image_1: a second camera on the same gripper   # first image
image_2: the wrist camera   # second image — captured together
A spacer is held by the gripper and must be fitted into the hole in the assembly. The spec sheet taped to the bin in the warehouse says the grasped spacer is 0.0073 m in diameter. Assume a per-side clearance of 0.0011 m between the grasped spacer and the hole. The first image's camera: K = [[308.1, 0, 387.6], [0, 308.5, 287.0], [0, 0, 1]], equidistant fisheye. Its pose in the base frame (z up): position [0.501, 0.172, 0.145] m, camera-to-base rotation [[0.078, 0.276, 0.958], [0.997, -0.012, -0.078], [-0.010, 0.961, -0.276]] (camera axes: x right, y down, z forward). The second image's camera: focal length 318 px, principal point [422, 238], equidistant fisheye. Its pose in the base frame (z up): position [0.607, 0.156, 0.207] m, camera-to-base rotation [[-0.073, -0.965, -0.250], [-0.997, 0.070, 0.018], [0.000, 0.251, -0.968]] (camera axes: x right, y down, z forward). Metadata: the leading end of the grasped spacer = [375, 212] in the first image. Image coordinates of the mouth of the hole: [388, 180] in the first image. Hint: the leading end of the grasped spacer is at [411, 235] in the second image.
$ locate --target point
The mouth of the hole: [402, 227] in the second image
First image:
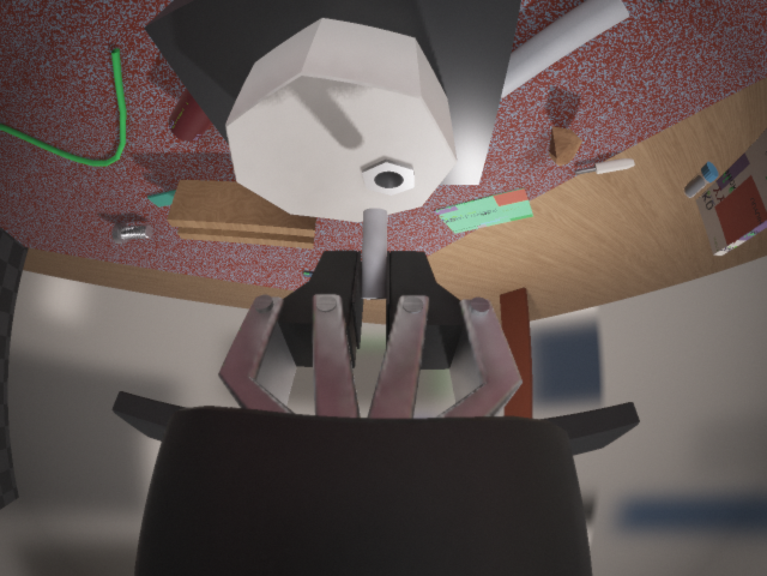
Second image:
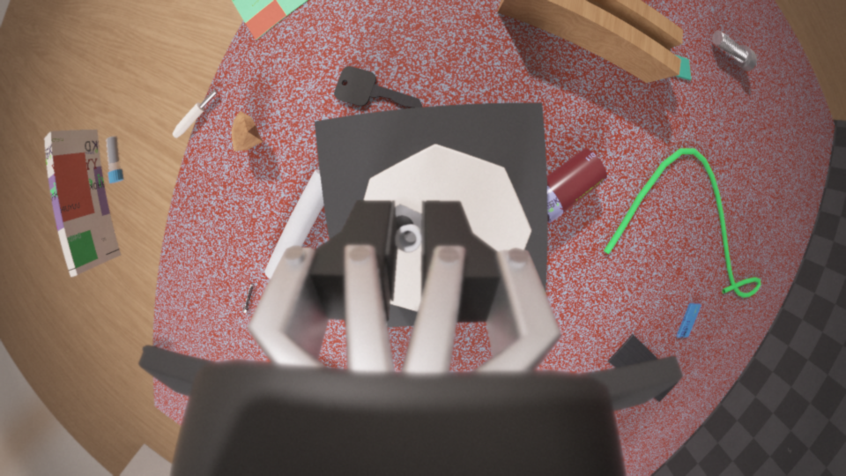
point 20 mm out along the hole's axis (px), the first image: [388, 236]
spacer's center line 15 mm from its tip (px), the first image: [374, 261]
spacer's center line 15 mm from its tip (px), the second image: [409, 237]
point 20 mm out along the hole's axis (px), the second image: [398, 240]
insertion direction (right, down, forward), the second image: [0.00, -0.25, 0.97]
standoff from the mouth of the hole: 11.9 mm
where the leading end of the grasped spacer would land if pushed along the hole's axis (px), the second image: [412, 227]
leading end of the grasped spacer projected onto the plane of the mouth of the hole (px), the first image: [376, 179]
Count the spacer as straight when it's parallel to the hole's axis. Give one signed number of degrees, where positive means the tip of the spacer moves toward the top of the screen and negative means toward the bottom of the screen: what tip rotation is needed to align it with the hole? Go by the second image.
11.7
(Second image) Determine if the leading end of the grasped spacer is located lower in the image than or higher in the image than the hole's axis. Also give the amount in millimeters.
0.2 mm lower
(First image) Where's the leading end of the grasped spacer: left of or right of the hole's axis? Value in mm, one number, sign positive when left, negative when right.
3.9
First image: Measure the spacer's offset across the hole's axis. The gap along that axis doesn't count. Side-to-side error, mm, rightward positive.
-3.9 mm
